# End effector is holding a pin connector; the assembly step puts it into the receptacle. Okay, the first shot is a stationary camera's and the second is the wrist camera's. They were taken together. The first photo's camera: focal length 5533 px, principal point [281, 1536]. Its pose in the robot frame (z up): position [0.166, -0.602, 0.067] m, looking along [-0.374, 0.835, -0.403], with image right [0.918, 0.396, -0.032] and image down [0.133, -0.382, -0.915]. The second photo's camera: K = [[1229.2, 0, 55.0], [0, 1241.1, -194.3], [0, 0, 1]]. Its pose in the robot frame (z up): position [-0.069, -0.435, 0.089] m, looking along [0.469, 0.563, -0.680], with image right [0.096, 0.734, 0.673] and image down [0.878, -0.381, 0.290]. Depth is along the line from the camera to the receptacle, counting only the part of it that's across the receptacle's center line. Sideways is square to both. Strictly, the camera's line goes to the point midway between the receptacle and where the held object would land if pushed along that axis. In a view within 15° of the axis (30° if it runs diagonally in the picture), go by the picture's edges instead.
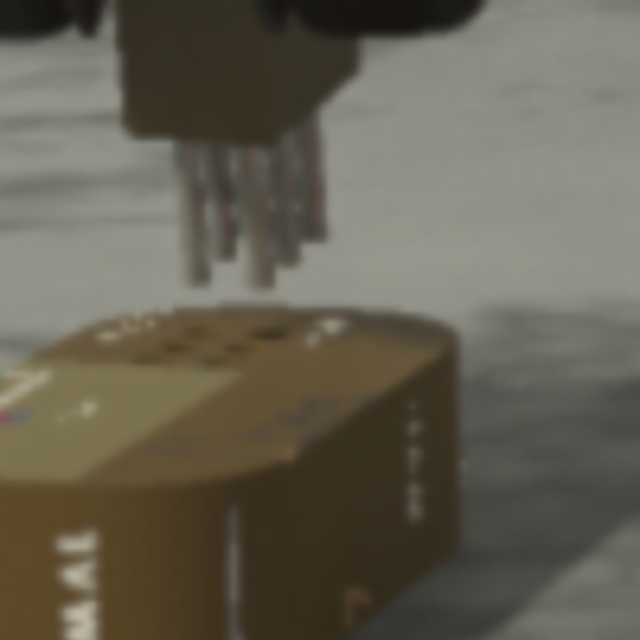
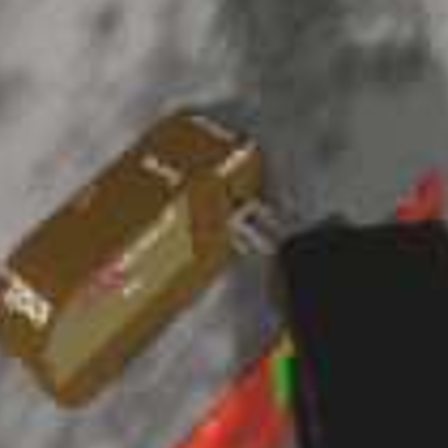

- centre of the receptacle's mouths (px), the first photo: [213, 347]

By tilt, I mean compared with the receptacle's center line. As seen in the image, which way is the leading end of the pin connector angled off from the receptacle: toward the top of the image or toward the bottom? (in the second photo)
top

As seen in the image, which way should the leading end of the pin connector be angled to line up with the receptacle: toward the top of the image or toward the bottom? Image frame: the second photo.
bottom
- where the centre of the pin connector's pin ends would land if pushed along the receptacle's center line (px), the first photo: [258, 332]
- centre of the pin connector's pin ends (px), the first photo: [256, 260]
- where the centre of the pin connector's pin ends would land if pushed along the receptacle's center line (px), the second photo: [235, 202]
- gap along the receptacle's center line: 4 mm
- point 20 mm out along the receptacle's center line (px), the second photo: [346, 302]

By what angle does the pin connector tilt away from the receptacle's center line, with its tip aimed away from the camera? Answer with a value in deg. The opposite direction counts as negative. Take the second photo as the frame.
4

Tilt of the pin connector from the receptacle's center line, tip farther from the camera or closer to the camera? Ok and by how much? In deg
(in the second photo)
farther, 4°

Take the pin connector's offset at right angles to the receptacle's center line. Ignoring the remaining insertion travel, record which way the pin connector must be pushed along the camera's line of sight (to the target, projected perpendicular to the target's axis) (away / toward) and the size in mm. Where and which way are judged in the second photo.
Toward, 3 mm

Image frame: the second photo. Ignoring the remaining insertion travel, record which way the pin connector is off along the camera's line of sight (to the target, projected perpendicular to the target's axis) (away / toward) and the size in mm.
Away, 3 mm
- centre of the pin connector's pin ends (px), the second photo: [257, 216]
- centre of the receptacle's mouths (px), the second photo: [216, 214]
